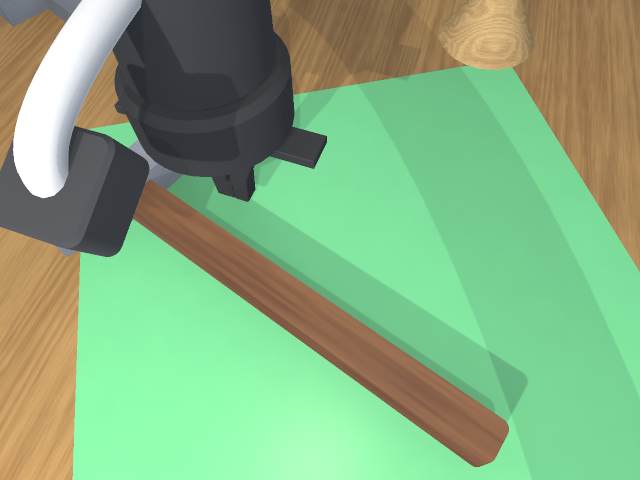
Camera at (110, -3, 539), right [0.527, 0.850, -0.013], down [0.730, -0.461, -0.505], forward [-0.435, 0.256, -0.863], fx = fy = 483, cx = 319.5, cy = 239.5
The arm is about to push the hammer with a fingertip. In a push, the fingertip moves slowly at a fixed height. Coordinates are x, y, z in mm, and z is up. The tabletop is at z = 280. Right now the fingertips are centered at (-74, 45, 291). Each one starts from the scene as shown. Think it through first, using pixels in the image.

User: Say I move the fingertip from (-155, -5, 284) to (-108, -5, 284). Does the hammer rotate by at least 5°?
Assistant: Center of mass: (151, 199)
Path: (120, 147) to (145, 194)
Looking along the push, its line passes 2 mm right of the center of mass.
That leaves almost no lever to turn it.
Answer: No

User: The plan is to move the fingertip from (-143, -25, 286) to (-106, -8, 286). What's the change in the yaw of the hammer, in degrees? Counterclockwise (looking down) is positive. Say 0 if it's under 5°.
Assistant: Center of mass: (151, 199)
Path: (97, 170) to (142, 197)
The line of the push goes through the center of mass.
That leaves almost no lever to turn it.
Answer: 0
